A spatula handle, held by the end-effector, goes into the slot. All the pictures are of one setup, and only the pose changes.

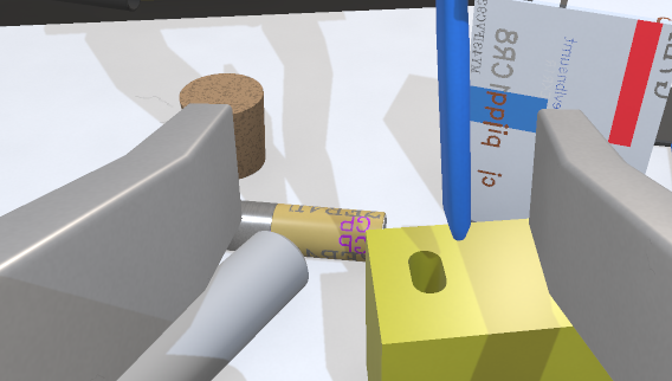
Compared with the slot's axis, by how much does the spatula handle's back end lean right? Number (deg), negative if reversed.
-5.3
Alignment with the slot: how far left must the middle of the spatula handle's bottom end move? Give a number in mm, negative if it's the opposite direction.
5.0
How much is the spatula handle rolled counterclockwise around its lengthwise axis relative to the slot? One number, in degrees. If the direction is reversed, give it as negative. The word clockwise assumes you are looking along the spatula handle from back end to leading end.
3.2
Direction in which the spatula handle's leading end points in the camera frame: [0.04, 0.80, 0.60]

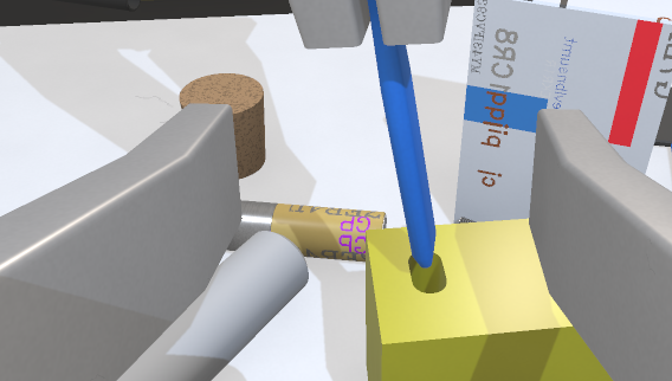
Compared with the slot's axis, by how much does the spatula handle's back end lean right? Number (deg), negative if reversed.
-9.6
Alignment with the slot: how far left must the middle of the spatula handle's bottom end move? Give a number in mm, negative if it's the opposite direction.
-0.3
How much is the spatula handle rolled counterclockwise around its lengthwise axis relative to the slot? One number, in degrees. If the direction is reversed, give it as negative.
-16.4
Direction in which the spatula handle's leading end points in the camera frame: [0.12, 0.76, 0.64]

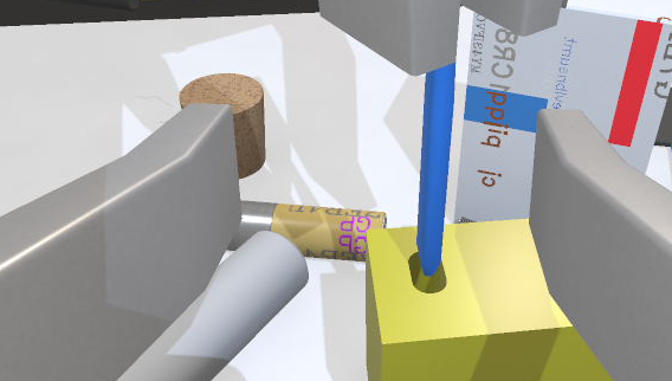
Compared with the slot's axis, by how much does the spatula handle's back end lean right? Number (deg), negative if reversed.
0.0
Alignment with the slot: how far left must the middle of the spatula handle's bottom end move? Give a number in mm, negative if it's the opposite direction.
0.0
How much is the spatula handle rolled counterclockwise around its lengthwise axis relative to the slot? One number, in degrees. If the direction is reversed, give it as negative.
0.0
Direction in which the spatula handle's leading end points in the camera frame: [-0.05, 0.79, 0.61]

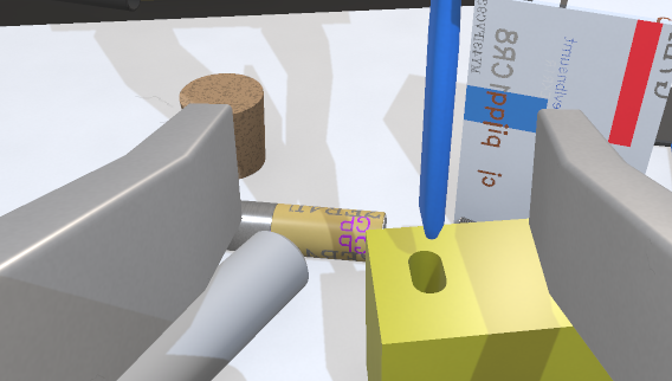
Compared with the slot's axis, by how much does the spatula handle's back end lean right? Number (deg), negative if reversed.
0.0
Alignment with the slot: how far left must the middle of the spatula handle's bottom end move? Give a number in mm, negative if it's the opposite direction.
0.0
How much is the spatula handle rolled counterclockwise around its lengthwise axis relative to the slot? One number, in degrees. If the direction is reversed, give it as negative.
0.0
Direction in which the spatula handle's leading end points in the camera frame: [-0.05, 0.79, 0.61]
